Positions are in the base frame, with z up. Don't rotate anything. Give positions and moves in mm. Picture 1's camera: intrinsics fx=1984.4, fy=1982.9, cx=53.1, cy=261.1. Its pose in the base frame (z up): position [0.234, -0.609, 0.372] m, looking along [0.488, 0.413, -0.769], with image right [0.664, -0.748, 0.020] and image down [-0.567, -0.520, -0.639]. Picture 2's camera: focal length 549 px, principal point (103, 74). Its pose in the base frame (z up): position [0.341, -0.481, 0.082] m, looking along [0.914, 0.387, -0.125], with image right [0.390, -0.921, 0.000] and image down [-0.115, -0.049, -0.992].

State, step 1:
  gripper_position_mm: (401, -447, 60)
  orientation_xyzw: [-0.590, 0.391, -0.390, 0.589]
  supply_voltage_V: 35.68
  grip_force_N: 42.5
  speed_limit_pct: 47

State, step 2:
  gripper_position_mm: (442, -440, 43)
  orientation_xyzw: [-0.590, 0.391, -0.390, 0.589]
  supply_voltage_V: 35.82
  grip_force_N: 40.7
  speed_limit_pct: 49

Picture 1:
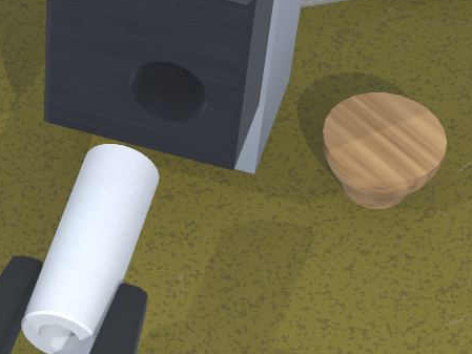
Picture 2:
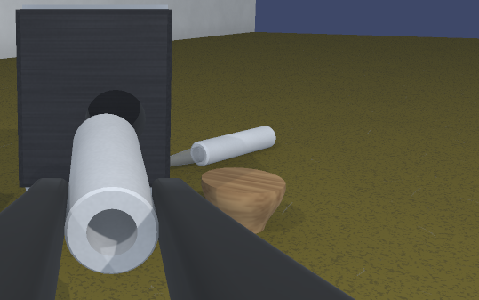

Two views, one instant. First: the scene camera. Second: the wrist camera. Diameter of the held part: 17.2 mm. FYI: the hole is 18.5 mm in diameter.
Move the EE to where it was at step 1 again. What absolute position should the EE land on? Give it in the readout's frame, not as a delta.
(401, -447, 60)
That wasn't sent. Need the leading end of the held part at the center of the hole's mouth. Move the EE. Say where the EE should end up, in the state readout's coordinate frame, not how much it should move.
(467, -433, 44)
